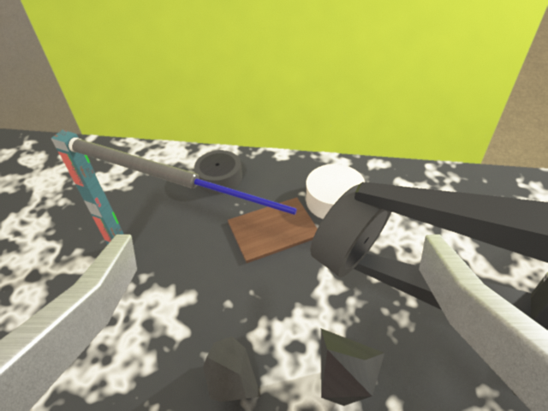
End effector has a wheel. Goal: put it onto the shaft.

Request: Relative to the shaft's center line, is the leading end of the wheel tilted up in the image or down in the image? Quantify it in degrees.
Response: 17° up
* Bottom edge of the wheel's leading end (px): x=313, y=256
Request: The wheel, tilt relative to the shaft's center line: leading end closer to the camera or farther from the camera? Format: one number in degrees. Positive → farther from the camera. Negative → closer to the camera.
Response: 7
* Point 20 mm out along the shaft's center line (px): x=334, y=223
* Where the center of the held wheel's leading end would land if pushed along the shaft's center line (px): x=297, y=208
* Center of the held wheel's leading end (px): x=337, y=220
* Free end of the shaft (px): x=295, y=211
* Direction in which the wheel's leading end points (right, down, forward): [-0.74, -0.54, 0.41]
